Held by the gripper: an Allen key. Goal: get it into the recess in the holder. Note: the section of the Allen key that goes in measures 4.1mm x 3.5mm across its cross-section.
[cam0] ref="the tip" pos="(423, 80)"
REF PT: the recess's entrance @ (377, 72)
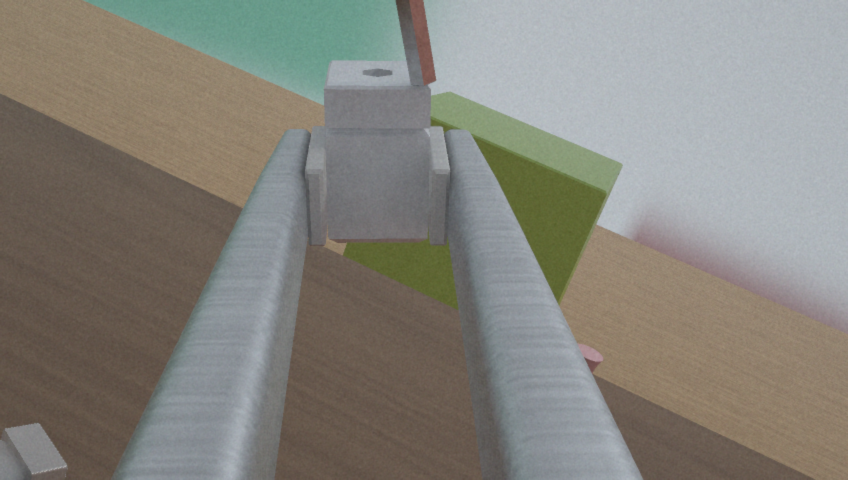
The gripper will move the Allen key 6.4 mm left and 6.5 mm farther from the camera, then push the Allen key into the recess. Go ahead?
Not yet. Tilt the Allen key's tail end 10.4° right and 10.6° farther from the camera, pivoting on its tip. Then make that move, and push it straight in.
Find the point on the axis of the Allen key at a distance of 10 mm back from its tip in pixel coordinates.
(411, 10)
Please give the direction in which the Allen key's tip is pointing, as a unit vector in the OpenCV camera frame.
[0.16, 0.80, 0.58]
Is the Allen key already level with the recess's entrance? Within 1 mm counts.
yes
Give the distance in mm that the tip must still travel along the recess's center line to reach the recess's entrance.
0.6 mm
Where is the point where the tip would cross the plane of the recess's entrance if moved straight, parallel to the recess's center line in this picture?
(423, 85)
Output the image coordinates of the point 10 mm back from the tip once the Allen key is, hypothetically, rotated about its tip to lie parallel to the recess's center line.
(424, 6)
